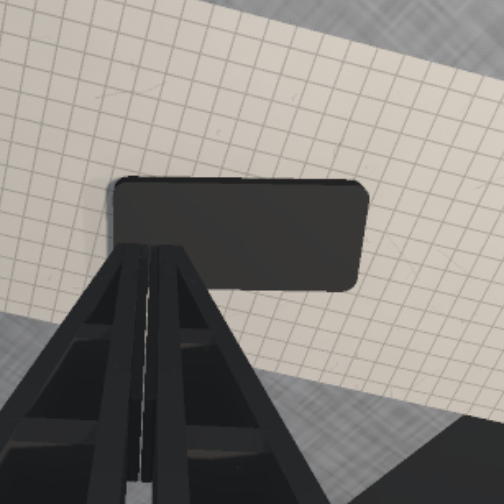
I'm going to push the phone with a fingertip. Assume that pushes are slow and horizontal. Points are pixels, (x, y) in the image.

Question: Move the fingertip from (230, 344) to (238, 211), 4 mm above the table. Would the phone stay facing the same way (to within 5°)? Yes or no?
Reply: Yes
